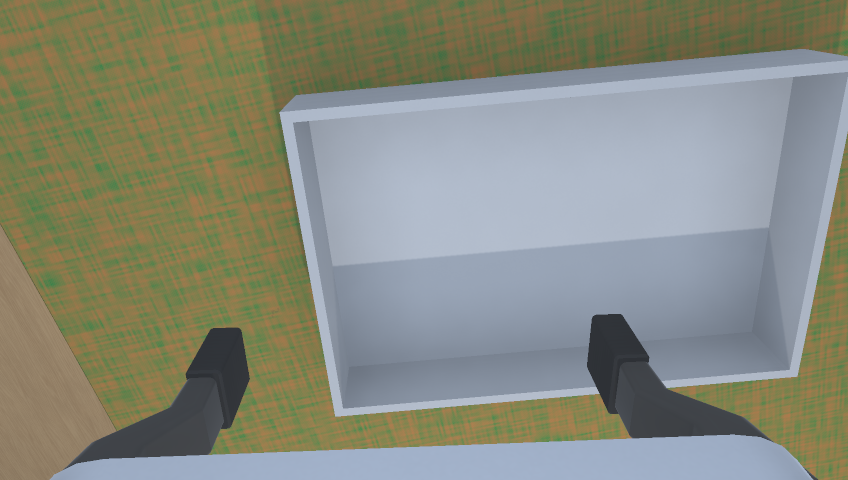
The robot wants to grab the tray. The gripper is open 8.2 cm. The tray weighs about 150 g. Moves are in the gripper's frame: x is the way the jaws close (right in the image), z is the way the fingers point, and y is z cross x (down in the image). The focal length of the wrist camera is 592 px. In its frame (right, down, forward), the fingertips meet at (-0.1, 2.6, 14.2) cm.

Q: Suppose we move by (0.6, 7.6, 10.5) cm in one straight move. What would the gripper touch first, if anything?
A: The tray
